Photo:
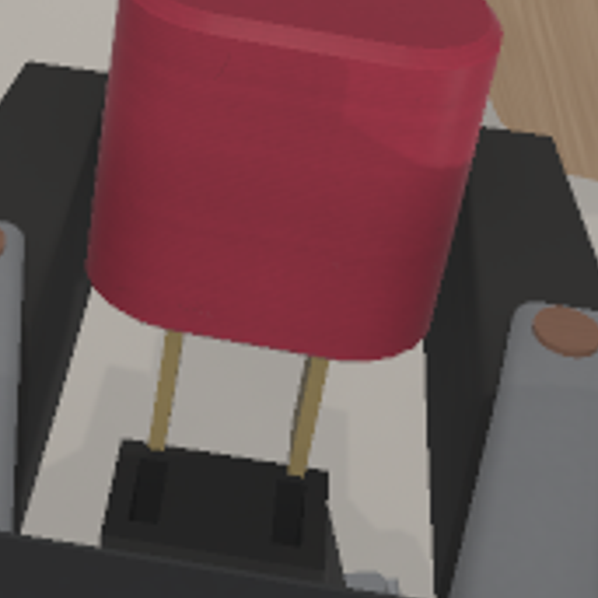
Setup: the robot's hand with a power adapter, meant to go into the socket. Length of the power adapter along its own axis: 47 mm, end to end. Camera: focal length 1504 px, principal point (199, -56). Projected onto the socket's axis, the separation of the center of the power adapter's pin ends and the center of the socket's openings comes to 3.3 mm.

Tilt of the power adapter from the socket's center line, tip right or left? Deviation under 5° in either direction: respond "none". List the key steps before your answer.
Tip at (228, 440)
30 mm back along its center line: (279, 168)
If it were straight, that would be at (266, 167)
The difference has a component of 13.0 px right
At about 12.11 px/mm, that's 13.0 / 12.11 = 1.1 mm
Its back end leans asin(1.1 / 30) = 2° that way, so its tip points left
Final answer: none
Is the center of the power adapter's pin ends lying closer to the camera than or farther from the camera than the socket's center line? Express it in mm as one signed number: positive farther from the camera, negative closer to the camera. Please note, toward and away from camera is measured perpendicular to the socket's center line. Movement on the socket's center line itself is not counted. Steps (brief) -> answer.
Tip at (228, 440), socket at (218, 501)
Gap along the axis ≈ 3.3 mm
Pushed straight in, it lands at (224, 467)
Its miss has a component of 35.1 px farther from the camera
Scale that way ≈ 8.25 px/mm
Offset = 35.1 / 8.25 = 4.3 mm
Final answer: 4.3
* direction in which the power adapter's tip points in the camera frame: [-0.13, 0.89, 0.43]
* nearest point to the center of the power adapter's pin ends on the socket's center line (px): (222, 474)
